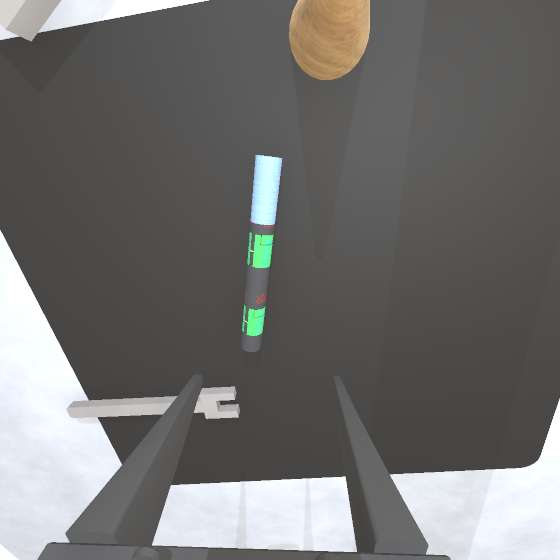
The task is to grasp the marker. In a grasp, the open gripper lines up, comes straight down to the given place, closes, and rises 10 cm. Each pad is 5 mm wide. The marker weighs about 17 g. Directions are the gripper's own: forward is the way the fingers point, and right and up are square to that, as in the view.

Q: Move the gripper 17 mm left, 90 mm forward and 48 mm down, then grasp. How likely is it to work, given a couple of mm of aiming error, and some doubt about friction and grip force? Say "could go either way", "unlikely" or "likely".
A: could go either way

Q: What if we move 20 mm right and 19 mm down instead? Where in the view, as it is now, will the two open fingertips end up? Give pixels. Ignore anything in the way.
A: [250, 411] and [374, 413]

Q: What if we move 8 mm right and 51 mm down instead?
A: [231, 458] and [342, 461]

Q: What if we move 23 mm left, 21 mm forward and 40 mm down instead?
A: [181, 406] and [280, 407]

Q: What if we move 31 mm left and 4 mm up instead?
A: [129, 370] and [258, 371]

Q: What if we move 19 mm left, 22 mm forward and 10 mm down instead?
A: [179, 361] and [286, 362]

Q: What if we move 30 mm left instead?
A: [133, 376] and [261, 378]

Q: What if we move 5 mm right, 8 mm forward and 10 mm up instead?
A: [215, 346] and [342, 347]
